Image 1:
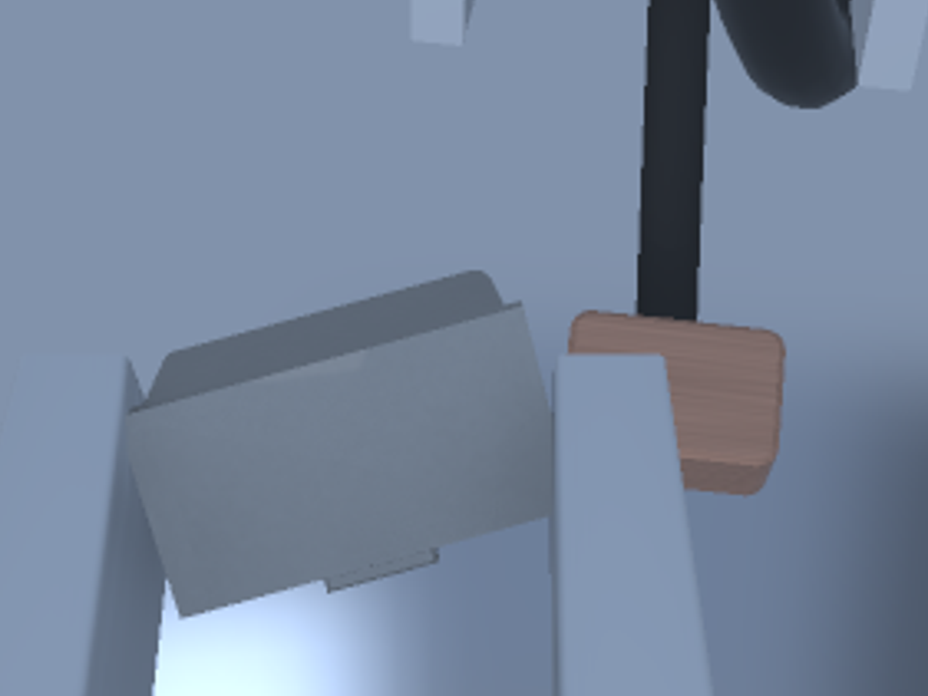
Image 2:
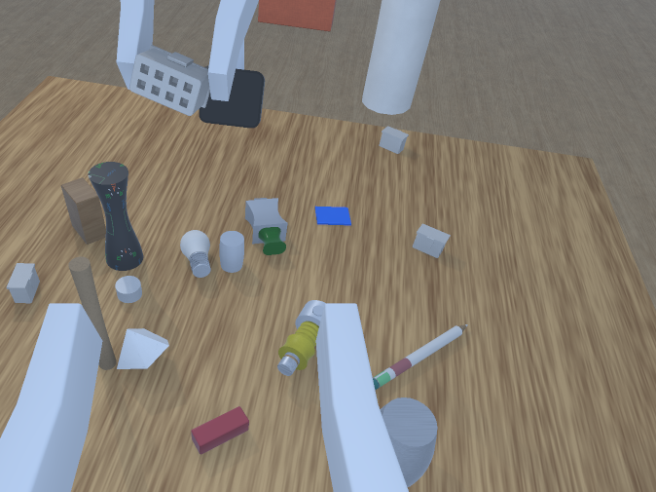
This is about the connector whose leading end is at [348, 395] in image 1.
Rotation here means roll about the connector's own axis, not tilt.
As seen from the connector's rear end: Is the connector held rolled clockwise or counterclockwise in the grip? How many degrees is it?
counterclockwise, 15 degrees
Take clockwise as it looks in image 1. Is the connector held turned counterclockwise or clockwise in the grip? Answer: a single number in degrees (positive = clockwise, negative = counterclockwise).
-15
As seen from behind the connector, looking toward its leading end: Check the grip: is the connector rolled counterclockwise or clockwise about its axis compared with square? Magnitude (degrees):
counterclockwise, 15 degrees
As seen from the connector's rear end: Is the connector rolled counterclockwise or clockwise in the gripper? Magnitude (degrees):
counterclockwise, 15 degrees
